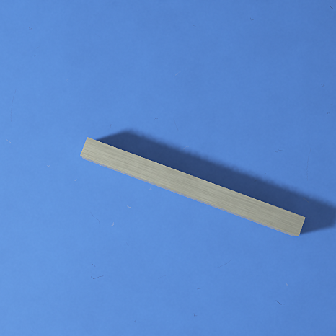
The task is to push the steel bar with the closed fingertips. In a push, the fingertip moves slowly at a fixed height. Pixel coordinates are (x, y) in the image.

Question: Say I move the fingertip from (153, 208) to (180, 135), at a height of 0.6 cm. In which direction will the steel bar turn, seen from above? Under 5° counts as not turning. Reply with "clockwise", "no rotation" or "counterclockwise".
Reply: clockwise
